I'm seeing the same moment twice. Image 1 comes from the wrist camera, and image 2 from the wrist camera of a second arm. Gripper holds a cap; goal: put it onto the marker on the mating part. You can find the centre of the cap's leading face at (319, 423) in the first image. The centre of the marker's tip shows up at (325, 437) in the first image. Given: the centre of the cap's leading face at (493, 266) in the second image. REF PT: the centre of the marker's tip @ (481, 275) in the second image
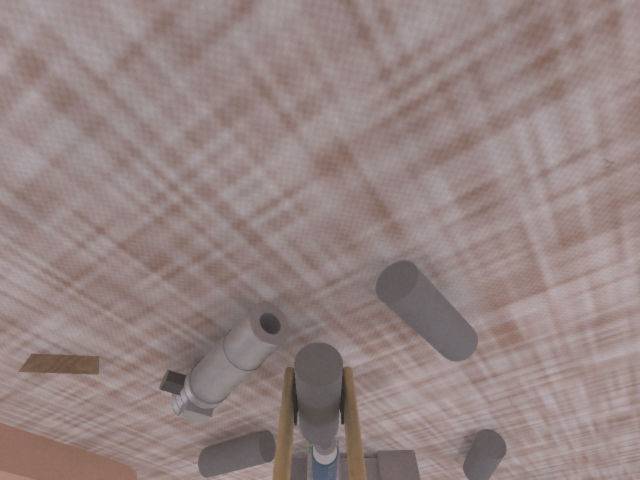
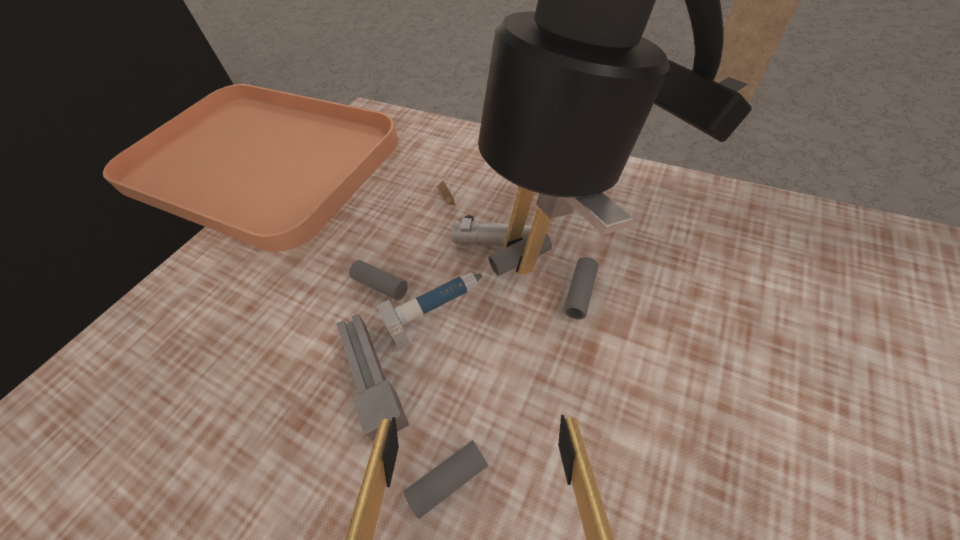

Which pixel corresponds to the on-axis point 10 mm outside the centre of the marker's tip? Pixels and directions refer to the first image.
(325, 426)
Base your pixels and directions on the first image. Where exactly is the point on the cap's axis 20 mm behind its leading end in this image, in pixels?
(318, 398)
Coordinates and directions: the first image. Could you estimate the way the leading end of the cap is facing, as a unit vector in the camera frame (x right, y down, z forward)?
[0.00, 0.78, 0.62]
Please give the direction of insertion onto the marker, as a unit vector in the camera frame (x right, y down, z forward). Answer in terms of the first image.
[0.00, 0.78, 0.62]
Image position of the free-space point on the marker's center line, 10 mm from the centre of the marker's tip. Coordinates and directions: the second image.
(494, 268)
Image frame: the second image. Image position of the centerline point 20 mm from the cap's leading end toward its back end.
(519, 253)
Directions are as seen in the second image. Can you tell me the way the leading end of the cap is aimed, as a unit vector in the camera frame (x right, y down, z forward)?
[-0.87, 0.43, -0.23]
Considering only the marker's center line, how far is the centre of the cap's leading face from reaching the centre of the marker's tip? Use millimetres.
11 mm
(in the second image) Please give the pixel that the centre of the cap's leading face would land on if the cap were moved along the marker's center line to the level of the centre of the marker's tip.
(479, 273)
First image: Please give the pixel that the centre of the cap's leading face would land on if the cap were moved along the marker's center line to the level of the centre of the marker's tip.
(319, 435)
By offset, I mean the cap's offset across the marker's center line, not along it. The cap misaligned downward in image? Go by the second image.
No
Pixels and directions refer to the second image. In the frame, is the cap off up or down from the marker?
up
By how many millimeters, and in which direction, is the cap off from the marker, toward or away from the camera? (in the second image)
2 mm away from the camera
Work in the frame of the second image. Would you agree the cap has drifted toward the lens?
No
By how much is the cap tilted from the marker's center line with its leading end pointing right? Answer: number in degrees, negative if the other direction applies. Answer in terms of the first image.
0
